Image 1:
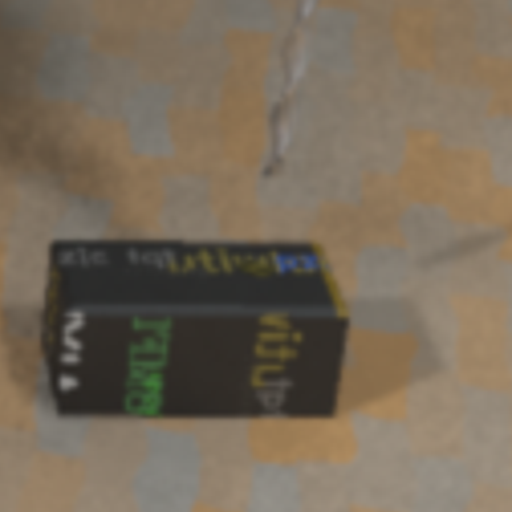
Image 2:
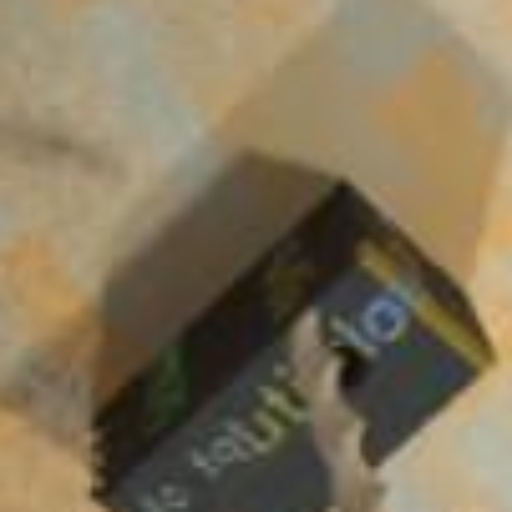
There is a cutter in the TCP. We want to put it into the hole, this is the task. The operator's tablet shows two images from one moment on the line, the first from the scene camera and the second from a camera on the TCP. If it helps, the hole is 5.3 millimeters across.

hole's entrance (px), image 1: (256, 266)
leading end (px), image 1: (274, 173)
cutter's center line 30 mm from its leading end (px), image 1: (304, 7)
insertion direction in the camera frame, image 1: [-0.12, 0.85, 0.52]
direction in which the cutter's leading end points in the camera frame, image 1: [-0.16, 0.83, 0.54]
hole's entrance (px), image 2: (342, 368)
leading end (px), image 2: (304, 327)
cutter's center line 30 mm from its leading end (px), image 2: (355, 476)
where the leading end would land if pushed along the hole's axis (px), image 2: (293, 284)
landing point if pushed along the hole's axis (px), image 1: (266, 231)
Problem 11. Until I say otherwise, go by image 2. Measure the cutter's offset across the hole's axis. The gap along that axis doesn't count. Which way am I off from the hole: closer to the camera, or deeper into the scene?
Closer to the camera.
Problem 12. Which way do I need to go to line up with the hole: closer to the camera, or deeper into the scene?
Deeper into the scene.
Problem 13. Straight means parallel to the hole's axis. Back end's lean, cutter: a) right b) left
a
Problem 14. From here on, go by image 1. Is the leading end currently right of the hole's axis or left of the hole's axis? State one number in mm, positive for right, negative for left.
1
